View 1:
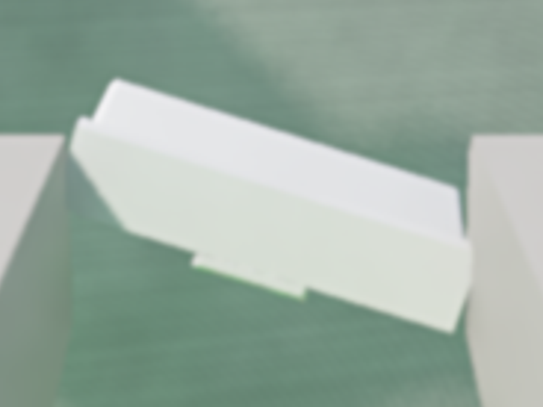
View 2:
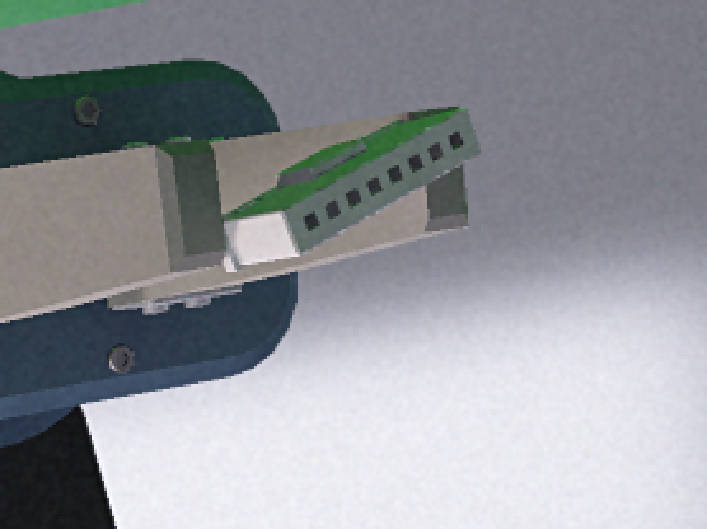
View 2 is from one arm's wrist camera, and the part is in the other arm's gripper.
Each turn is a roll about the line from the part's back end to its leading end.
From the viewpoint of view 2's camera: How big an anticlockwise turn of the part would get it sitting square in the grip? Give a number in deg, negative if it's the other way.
-18

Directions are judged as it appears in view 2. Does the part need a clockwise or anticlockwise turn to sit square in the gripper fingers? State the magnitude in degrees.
Clockwise, 18°

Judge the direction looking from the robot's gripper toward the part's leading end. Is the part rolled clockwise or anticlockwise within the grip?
Clockwise

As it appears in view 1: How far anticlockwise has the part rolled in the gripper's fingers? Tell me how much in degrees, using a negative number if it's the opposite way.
-18
